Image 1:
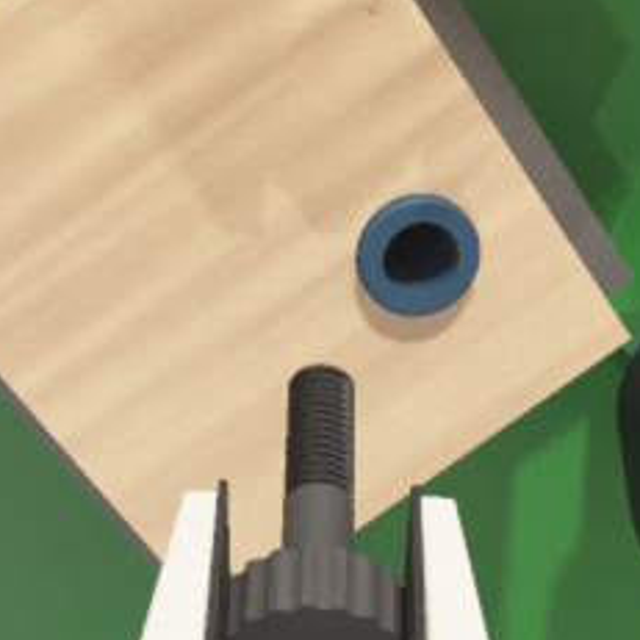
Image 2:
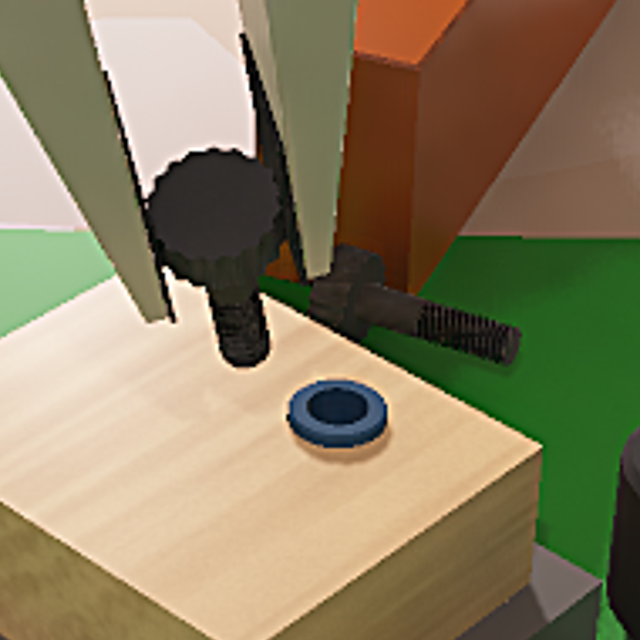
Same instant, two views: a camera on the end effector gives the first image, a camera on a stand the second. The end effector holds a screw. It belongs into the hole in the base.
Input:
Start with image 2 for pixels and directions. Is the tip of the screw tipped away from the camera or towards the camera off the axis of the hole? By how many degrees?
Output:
away, 23.8 deg

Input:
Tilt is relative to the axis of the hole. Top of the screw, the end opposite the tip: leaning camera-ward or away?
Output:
Camera-ward

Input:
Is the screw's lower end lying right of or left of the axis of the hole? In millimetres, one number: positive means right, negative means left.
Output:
-10.9

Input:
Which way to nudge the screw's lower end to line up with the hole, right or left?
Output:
right

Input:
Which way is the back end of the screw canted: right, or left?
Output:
It's canted left.

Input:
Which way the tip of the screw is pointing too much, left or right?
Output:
It points too much to the right.

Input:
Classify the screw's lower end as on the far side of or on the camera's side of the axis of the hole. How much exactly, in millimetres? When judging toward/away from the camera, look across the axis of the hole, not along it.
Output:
camera's side, 8.7 mm

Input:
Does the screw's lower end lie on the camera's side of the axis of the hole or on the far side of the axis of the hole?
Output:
camera's side
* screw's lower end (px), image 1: (321, 385)
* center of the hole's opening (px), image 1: (421, 259)
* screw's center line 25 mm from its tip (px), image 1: (315, 616)
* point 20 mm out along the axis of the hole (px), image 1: (481, 335)
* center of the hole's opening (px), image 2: (337, 406)
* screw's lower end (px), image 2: (245, 347)
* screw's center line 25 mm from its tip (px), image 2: (218, 226)
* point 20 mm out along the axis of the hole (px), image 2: (342, 267)
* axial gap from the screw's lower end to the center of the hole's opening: 14.5 mm
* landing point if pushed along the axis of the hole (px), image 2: (245, 449)
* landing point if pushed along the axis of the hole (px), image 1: (291, 325)

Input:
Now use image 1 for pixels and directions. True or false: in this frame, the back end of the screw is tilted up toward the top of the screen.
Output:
False

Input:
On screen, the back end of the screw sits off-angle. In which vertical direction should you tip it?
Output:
Up
